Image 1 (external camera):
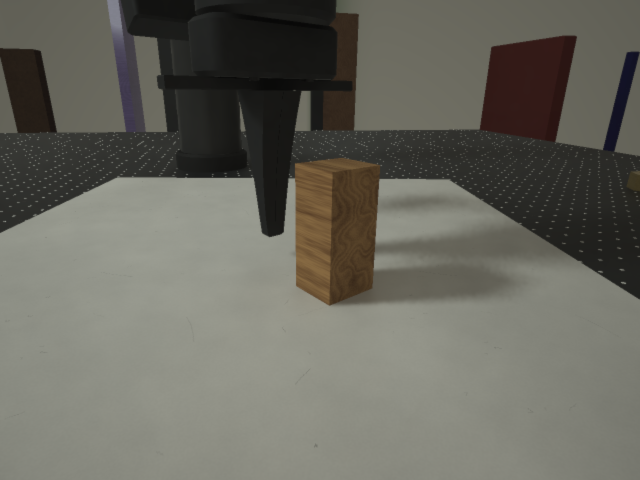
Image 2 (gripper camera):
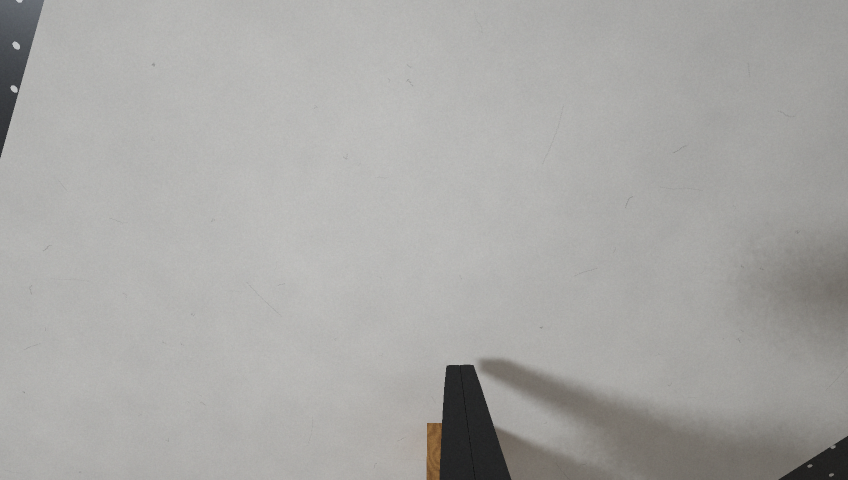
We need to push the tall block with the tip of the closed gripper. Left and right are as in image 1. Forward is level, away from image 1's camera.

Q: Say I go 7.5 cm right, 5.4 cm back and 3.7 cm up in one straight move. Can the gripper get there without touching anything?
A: No.
